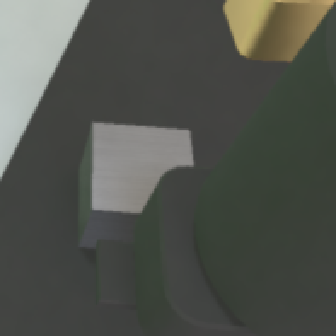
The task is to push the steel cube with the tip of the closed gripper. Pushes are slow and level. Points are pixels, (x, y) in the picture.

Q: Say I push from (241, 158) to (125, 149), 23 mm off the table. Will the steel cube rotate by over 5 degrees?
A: Yes
